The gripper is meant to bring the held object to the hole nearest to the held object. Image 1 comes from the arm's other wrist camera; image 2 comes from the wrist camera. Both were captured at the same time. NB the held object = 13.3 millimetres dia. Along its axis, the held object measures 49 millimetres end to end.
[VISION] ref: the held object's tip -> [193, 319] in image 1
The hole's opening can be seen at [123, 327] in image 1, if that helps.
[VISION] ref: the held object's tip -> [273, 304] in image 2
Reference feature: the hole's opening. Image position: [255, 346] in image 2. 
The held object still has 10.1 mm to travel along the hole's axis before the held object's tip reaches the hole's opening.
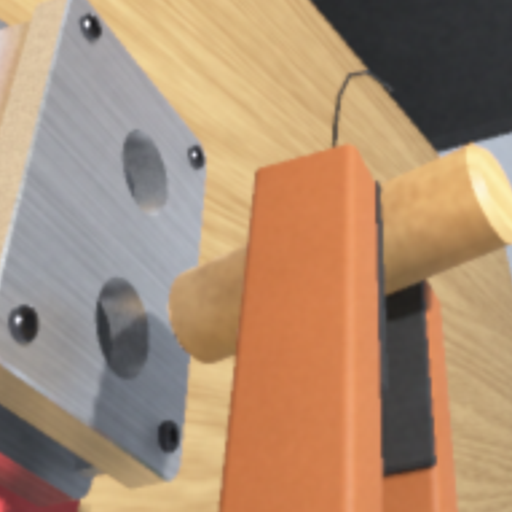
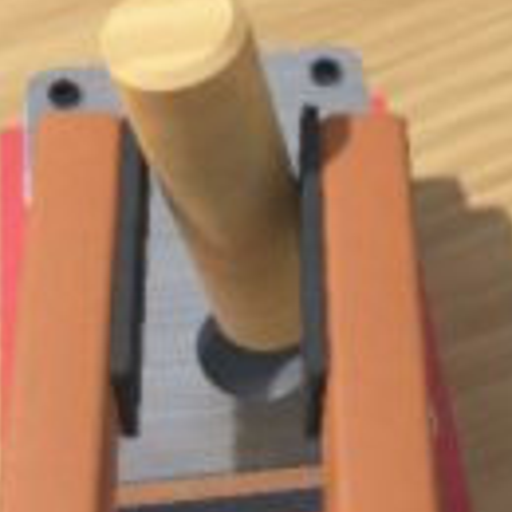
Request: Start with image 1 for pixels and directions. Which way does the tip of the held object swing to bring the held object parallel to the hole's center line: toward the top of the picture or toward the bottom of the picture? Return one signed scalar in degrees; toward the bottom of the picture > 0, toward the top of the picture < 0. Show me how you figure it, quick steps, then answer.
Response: Tip at [193, 319]
30 mm back along its center line: [373, 243]
If it were straight, that would be at [393, 271]
The difference has a component of 31.8 px toward the top of the picture
At about 7.77 px/mm, that's 31.8 / 7.77 = 4.1 mm
Its back end leans asin(4.1 / 30) = 8° that way, so its tip points toward the bottom of the picture
So: -8
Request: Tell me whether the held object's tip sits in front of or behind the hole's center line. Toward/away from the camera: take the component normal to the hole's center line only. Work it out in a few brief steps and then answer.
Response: Image 1: tip at [193, 319], hole at [123, 327]
Image 2: tip at [273, 304], hole at [255, 346]
Let g be the gap along the axis, d the offset away from image 1's camera, and s the offset downward in image 1
s ≈ 1.2 mm
In image 1 it looks 9.5 mm out along the axis: 0.87 g + 0.5 d = 9.5
In image 2 it looks 2.0 mm across the axis (right is positive): 0.77 d + 0.64 s = 2.0
Solving: g = 10.0 mm, d = 1.6 mm
So: behind
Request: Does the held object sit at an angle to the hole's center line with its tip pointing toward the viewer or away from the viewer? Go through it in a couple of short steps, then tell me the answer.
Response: If it were straight, the held object would be seen about 64° from end-on
It's seen about 56° from end-on
Its back end leans 64 - 56 = 8° toward the viewer, so its tip points away from the viewer
So: away
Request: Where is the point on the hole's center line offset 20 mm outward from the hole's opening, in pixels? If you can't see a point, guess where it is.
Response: [251, 296]
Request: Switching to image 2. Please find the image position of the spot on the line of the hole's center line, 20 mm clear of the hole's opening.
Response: [256, 258]
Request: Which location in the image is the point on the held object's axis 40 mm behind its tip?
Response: [193, 84]
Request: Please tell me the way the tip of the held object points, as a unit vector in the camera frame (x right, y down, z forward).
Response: [0.20, 0.58, 0.79]
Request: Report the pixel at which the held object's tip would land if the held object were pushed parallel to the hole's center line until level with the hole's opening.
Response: [271, 346]
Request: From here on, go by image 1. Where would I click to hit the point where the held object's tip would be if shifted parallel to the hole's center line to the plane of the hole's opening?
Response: [130, 334]
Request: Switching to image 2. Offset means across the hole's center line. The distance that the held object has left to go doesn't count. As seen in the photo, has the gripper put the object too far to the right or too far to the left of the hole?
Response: It has put it too far to the right.
